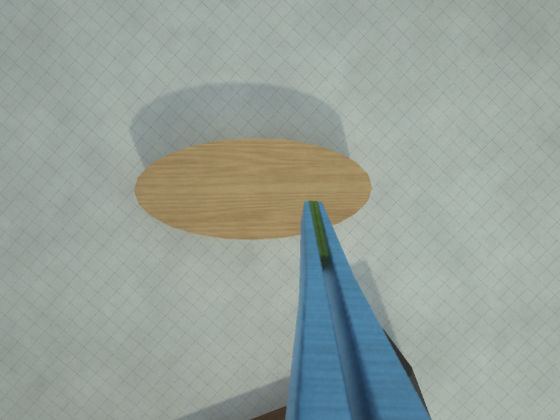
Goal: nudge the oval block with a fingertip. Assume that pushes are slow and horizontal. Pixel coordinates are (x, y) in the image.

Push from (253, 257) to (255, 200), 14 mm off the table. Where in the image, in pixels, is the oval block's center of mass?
(254, 187)

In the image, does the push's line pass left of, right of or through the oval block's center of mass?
Through it

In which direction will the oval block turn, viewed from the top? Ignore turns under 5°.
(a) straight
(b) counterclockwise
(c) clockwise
a
